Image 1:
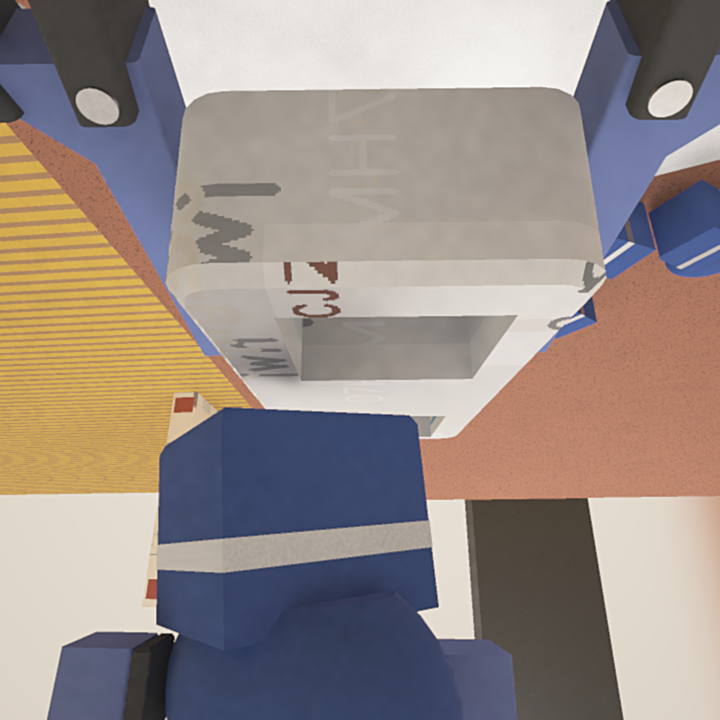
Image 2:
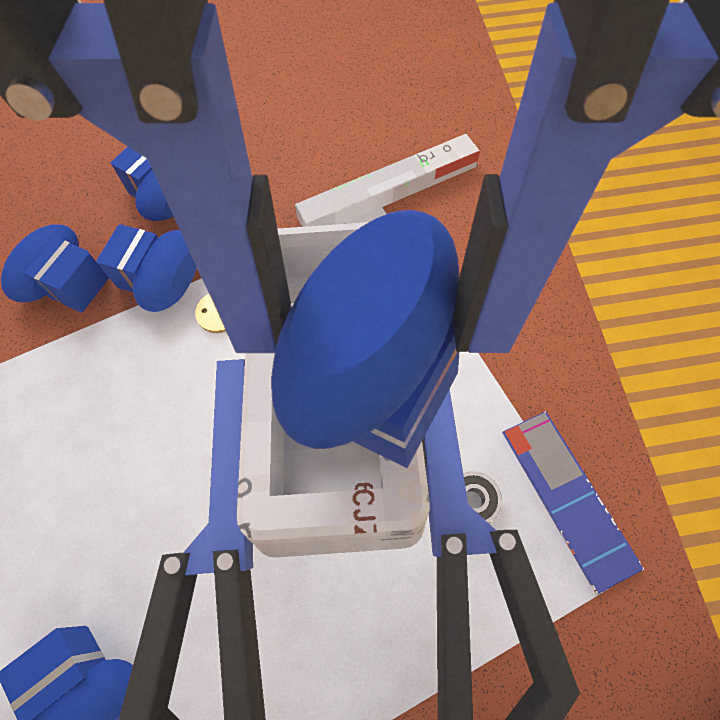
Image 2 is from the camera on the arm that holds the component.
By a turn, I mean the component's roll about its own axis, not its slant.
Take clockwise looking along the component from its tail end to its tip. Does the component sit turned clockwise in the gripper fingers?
yes
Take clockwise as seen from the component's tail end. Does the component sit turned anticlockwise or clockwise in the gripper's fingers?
clockwise
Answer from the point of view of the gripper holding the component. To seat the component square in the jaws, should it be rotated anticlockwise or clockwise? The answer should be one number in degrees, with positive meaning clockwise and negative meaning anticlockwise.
-30
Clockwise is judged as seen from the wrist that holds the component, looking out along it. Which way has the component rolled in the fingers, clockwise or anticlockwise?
clockwise
